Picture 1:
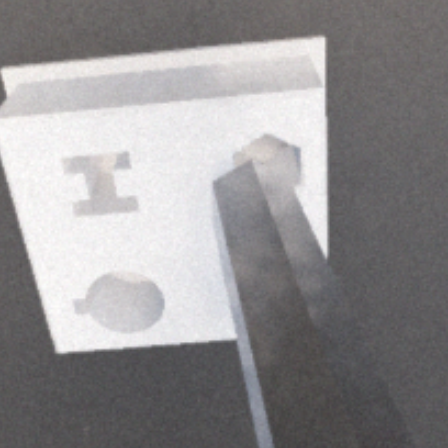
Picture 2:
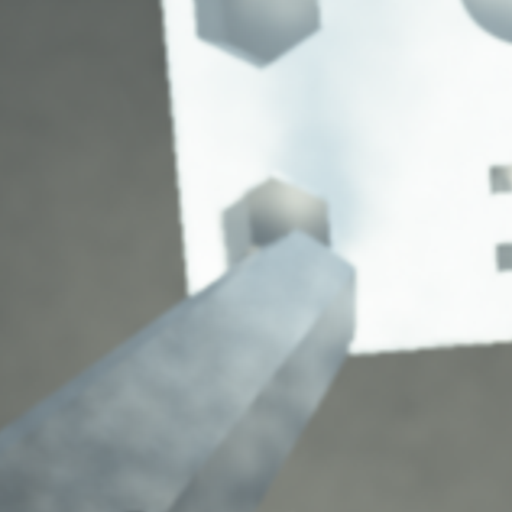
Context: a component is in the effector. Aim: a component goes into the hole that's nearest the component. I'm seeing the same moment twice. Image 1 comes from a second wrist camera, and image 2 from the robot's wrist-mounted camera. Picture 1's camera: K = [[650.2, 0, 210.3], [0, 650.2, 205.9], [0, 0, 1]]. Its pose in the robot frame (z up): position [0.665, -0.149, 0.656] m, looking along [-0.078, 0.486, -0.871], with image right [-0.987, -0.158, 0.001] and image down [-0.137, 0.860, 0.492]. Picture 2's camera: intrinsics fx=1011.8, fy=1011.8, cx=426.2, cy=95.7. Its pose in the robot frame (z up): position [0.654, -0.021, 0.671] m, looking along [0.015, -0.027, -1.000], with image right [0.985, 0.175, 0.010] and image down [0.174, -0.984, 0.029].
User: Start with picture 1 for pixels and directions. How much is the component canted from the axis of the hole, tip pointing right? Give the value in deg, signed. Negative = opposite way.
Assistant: -5.9
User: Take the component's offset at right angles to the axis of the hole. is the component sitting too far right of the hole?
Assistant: no
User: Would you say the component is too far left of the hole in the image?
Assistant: Yes
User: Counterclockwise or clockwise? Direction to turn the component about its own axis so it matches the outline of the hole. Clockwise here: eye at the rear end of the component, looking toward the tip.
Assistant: counterclockwise
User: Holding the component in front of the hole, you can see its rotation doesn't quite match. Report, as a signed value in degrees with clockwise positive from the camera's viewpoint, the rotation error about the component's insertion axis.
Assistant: +5.7 degrees
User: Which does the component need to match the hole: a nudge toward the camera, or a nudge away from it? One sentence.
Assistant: It needs a nudge away from the camera.
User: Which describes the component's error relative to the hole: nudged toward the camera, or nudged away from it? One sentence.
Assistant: It's nudged toward the camera.
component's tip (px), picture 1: (249, 199)
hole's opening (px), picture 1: (268, 170)
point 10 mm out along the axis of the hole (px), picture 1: (270, 184)
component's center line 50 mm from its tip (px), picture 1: (286, 311)
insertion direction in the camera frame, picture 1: [0.00, -0.49, 0.87]
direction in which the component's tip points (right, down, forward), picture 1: [-0.10, -0.48, 0.87]
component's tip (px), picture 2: (296, 299)
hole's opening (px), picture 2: (276, 237)
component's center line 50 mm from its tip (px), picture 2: (206, 396)
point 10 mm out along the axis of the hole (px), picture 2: (269, 246)
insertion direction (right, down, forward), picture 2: [-0.01, -0.03, 1.00]
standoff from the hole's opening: 29.5 mm
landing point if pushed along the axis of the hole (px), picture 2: (314, 265)
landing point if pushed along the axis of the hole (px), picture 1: (244, 154)
